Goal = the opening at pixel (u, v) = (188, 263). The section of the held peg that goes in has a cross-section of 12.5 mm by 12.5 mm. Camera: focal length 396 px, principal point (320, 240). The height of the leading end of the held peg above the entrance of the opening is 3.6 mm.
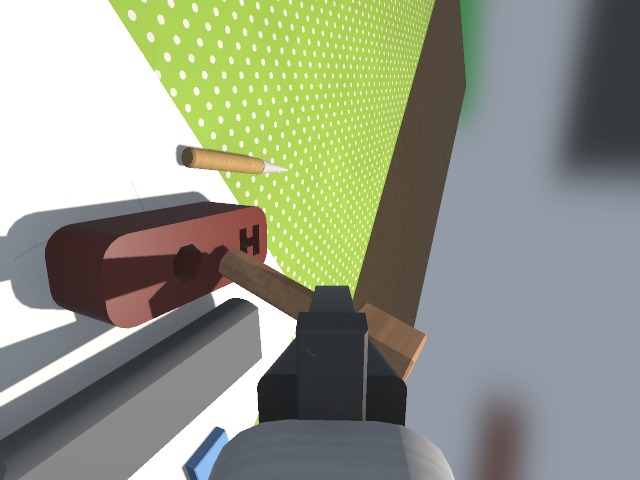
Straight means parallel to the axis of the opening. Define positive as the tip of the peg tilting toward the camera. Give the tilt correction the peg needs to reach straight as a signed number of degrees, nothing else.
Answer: -7
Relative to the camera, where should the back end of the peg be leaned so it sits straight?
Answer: Toward the camera
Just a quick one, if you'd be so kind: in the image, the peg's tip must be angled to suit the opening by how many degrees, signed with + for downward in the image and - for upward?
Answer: +17°
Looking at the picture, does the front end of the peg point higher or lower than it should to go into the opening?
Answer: higher
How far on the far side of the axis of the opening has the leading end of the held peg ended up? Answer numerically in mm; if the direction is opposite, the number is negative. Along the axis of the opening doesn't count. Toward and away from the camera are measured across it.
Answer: 20
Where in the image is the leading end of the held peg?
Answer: (229, 261)
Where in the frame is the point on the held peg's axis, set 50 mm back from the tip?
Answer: (326, 318)
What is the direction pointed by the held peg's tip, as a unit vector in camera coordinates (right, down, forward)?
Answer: [-0.84, -0.42, 0.35]
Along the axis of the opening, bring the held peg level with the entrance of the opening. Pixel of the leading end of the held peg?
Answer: (222, 260)
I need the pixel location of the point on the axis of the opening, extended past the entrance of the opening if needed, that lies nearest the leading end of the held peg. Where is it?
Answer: (194, 264)
